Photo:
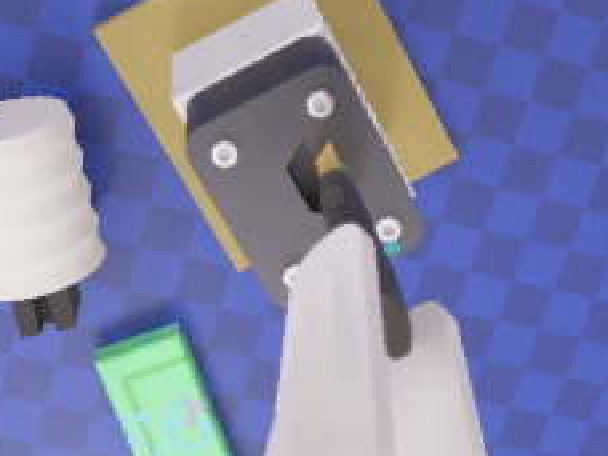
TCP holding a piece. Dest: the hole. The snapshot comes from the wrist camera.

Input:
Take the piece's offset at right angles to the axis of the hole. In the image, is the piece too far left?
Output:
No
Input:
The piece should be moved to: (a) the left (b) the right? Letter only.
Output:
a
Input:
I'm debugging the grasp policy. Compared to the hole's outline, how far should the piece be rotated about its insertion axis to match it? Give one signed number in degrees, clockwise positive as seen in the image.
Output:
-4.2°
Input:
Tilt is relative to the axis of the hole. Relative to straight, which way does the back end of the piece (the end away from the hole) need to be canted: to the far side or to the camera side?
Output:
Far side
